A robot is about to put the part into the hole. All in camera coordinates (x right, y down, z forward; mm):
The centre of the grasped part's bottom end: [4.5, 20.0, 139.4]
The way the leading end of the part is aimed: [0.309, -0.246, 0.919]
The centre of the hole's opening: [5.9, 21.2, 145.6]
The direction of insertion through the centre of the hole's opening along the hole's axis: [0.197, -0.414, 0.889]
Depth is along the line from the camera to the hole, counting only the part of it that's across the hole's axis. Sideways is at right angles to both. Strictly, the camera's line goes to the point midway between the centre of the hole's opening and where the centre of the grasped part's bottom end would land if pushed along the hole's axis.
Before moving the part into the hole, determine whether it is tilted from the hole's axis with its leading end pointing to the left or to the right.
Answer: right
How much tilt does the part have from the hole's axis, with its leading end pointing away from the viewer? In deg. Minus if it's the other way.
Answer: 8
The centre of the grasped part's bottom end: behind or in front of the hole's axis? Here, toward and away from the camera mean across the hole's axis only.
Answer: in front
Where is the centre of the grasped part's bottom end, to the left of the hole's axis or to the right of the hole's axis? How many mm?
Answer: left, 1 mm
